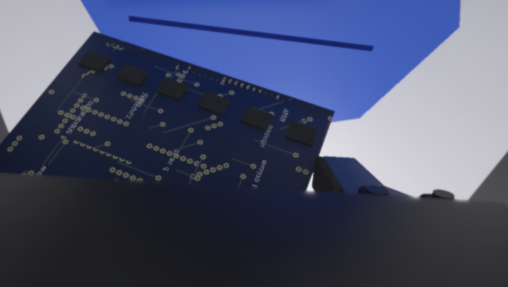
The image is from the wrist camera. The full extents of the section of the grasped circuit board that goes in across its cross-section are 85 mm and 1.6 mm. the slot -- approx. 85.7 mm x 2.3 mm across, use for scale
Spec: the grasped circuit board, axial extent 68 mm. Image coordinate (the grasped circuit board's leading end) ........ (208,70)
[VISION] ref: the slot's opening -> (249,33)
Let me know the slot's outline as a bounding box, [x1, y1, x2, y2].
[132, 16, 370, 51]

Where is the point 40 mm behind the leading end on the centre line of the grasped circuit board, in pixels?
(151,165)

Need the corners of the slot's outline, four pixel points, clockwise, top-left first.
(132,16), (370,45), (368,51), (132,21)

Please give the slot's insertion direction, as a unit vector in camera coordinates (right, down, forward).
[0.12, -0.75, 0.65]

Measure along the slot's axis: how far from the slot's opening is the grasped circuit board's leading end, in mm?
19.6 mm

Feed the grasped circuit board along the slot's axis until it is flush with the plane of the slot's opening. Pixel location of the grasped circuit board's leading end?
(215,34)

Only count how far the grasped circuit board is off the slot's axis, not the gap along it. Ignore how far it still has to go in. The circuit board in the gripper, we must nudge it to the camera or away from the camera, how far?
To the camera, 2.8 mm.

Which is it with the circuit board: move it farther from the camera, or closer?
Move it closer to the camera, 2.8 mm.

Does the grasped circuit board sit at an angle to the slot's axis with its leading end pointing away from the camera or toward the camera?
toward

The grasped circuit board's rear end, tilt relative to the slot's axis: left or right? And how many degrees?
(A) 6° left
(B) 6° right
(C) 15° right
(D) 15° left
D

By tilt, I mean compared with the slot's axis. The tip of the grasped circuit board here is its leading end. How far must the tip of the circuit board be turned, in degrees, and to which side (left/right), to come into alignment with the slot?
15 degrees, left
